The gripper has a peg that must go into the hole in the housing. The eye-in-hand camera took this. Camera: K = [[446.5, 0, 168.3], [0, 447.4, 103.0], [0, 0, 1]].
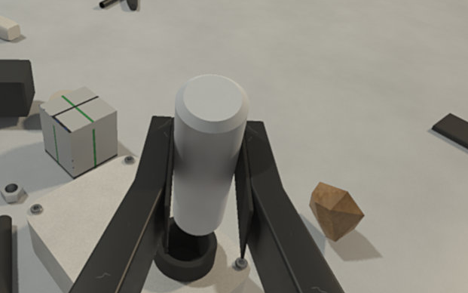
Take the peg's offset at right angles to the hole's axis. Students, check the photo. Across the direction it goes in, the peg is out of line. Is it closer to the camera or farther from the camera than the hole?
Closer
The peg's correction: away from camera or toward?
Away from the camera.
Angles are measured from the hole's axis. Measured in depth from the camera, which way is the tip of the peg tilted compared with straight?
Away from the camera
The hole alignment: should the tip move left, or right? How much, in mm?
Left, 3.2 mm
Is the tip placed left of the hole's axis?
No
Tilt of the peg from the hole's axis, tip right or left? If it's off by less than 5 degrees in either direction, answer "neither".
neither
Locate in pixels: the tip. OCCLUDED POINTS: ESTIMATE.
(197, 212)
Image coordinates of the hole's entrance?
(185, 239)
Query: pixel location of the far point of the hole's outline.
(188, 220)
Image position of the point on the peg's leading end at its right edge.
(217, 215)
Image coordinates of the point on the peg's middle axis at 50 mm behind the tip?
(208, 134)
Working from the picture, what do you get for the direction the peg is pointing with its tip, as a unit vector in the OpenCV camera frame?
[0.00, 0.61, 0.79]
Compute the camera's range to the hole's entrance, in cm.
18.2 cm
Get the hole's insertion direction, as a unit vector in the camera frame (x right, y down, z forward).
[-0.06, 0.80, 0.59]
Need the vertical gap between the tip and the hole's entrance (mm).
20.5 mm
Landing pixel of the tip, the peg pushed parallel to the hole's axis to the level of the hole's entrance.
(192, 248)
